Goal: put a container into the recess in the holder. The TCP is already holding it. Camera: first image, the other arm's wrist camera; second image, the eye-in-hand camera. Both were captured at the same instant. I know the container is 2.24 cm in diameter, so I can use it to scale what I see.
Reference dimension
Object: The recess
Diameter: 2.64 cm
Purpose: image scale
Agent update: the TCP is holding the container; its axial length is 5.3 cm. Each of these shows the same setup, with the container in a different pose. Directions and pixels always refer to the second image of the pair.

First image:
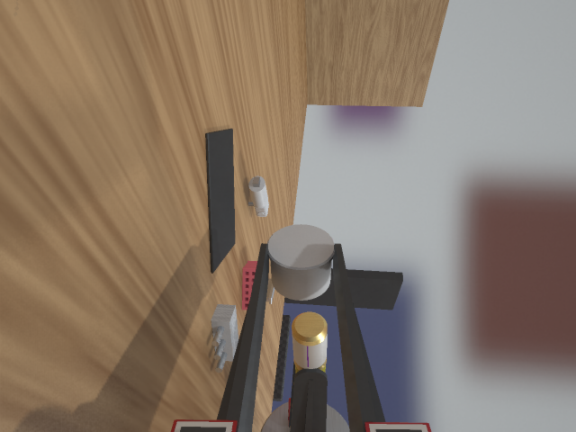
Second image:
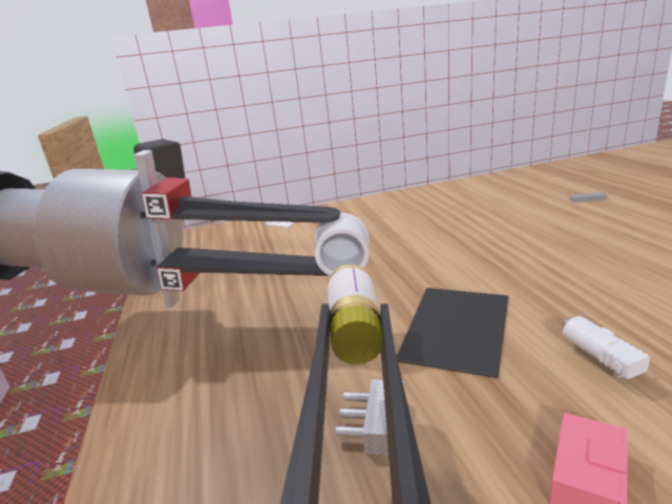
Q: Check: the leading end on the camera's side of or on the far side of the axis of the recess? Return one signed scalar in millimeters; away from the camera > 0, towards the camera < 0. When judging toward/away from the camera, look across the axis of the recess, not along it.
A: -5
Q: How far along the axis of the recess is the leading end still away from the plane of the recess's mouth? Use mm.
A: 45 mm

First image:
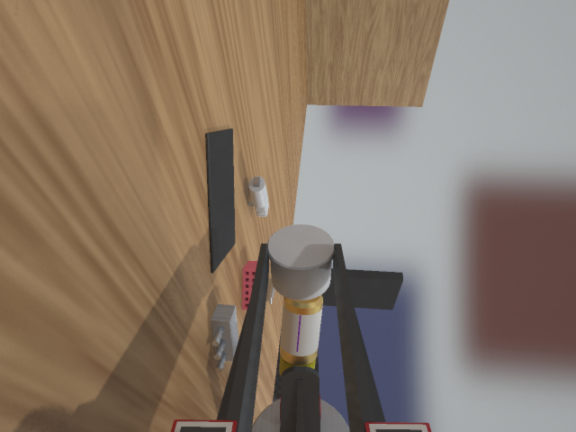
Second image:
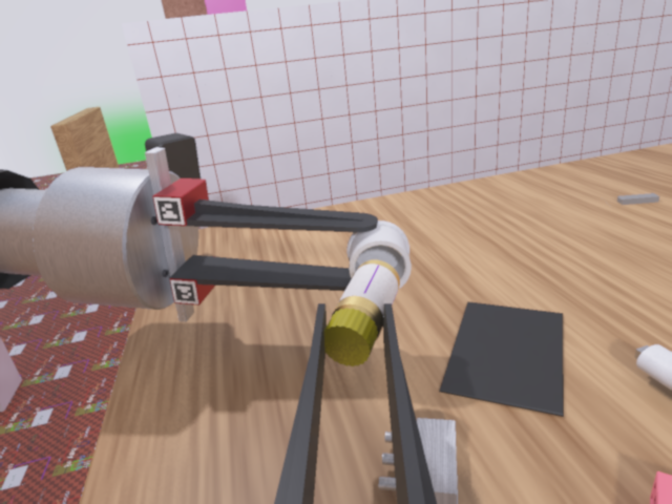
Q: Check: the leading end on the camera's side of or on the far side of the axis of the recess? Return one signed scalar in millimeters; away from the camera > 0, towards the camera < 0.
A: -2
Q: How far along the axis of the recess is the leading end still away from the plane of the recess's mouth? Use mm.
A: 12 mm

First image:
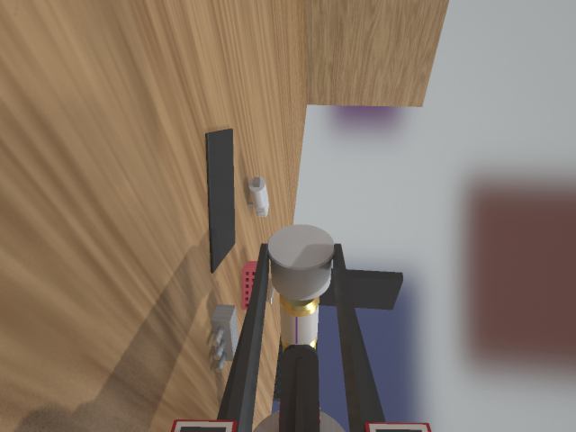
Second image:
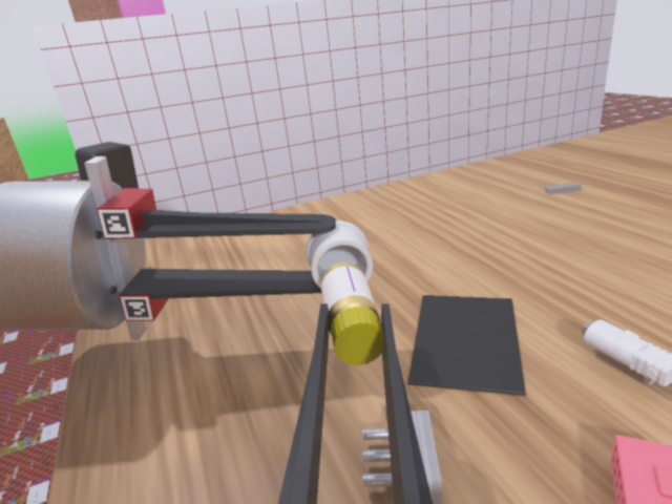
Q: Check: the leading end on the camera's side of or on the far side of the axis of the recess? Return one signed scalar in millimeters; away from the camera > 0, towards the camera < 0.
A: 1
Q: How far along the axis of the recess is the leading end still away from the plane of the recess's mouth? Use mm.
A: 11 mm

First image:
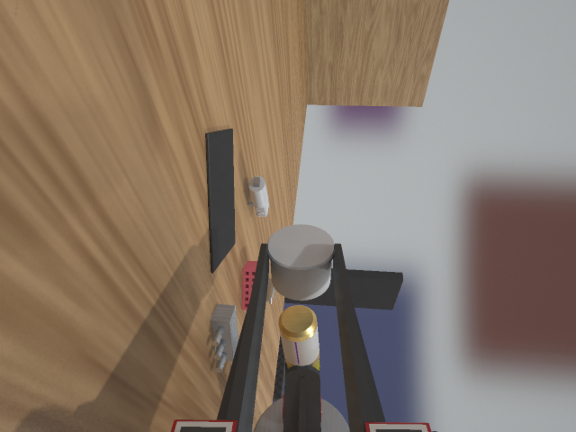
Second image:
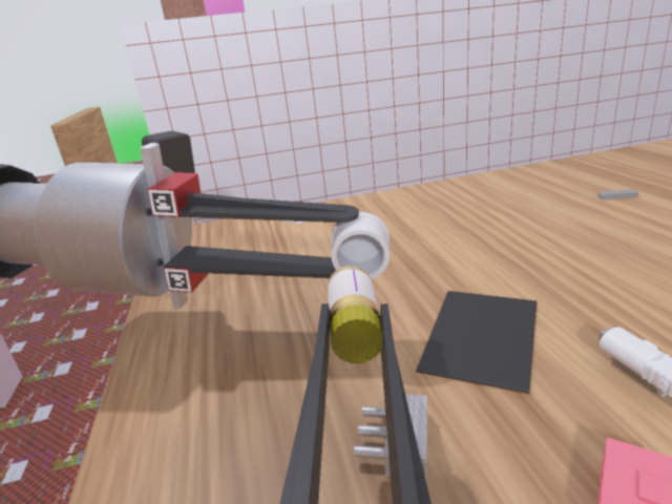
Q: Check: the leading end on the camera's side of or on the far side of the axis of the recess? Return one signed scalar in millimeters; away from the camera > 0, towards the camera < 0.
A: 2
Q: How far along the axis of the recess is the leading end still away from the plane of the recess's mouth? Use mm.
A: 28 mm
